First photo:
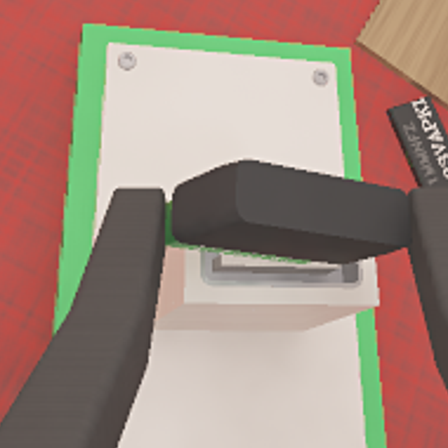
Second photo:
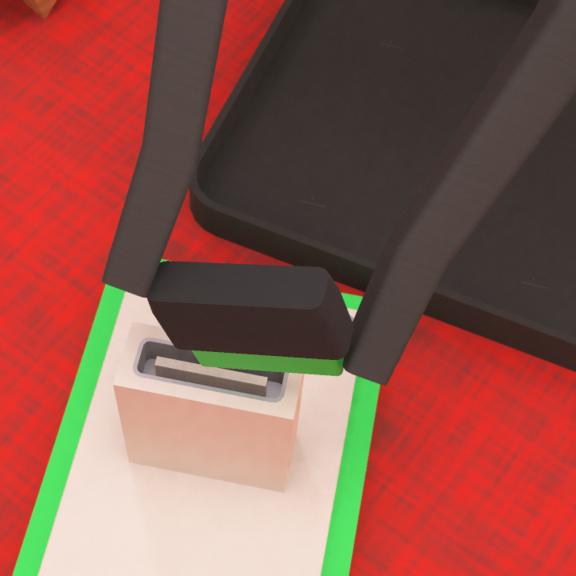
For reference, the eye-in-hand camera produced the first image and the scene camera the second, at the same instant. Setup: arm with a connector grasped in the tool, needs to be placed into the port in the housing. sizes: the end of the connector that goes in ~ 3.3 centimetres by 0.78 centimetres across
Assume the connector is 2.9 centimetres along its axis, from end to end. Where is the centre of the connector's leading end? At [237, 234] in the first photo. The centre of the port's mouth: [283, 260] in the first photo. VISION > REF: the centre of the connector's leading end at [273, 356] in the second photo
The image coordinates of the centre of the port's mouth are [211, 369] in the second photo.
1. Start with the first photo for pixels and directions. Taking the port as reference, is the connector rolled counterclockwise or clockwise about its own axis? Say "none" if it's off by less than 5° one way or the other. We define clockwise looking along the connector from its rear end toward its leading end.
none
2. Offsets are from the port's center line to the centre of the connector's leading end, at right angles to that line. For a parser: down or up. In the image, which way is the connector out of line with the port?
up
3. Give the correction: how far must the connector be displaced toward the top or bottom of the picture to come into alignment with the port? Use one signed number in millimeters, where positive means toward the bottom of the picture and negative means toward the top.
+1 mm
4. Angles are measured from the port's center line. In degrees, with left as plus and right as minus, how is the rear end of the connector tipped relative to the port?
-18°
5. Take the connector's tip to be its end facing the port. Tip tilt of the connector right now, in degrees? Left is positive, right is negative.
+18°
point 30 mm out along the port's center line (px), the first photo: [334, 230]
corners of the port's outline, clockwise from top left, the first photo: [205, 236], [355, 241], [359, 283], [204, 280]
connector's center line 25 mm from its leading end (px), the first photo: [317, 208]
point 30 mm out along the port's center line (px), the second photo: [209, 305]
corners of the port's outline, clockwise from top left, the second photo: [144, 340], [285, 367], [278, 399], [135, 372]
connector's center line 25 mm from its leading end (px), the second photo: [240, 294]
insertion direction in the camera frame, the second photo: [-0.04, 0.51, 0.86]
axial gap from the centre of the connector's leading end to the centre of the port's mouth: 16 mm
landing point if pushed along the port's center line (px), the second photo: [270, 387]
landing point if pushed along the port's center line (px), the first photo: [216, 250]
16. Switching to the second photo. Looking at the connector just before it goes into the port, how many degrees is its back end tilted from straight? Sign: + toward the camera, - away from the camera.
-4°
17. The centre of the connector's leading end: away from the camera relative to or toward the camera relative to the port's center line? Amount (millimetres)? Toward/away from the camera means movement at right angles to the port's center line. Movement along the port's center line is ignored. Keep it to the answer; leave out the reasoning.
toward, 4 mm
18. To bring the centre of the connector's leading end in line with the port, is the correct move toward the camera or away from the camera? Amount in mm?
away, 4 mm
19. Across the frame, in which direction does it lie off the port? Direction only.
right
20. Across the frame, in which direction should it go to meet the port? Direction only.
left
